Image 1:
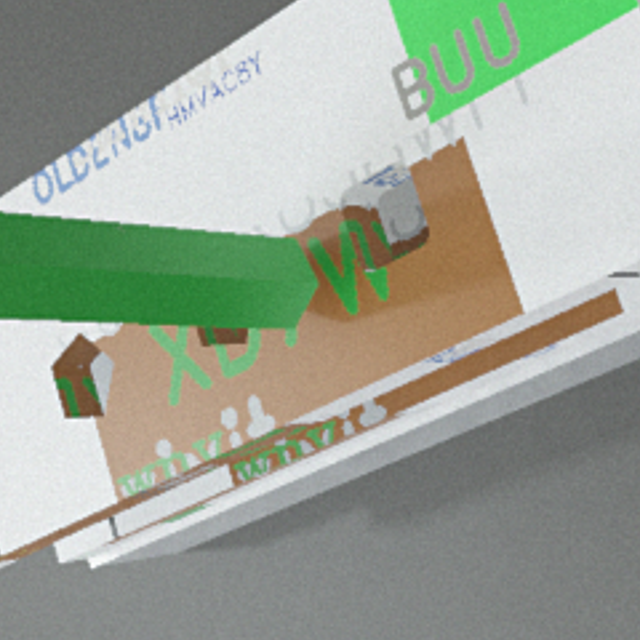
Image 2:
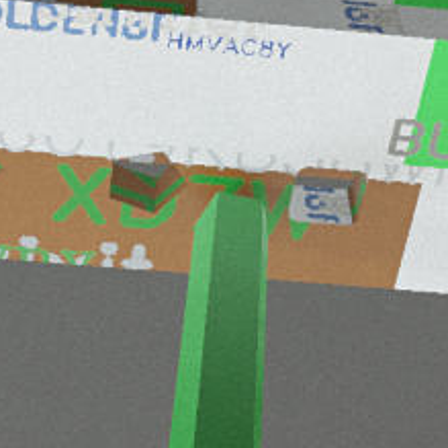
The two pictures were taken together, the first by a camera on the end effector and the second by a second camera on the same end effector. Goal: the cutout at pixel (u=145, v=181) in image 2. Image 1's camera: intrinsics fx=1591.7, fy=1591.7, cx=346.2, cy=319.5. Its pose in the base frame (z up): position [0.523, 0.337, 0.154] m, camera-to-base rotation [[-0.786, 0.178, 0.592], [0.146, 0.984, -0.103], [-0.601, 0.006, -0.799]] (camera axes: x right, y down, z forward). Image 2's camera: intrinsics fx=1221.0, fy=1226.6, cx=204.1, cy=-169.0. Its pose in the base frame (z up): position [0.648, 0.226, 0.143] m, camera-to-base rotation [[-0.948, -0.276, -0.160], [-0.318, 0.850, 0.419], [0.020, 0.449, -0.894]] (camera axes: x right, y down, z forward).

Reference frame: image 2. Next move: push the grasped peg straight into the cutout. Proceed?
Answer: No. Tilt the grasped peg's back end 5° right and 5° farther from the camera, pivoting on its tip. Roll it 22° counterclockwise, as seen from its back end. Move the grasped peg 9.7 mm left and 3.4 mm closer to the camera. Then slide it straight in.
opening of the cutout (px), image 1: (221, 304)
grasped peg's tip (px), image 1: (285, 284)
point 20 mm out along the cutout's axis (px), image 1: (65, 303)
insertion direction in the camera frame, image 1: [0.60, -0.01, 0.80]
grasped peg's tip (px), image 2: (234, 221)
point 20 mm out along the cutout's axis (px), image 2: (141, 328)
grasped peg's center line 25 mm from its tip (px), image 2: (220, 403)
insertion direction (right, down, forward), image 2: [-0.02, -0.45, 0.89]
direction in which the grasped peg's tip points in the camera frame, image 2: [0.07, -0.36, 0.93]
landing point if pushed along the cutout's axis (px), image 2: (233, 203)
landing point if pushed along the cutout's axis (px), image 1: (304, 284)
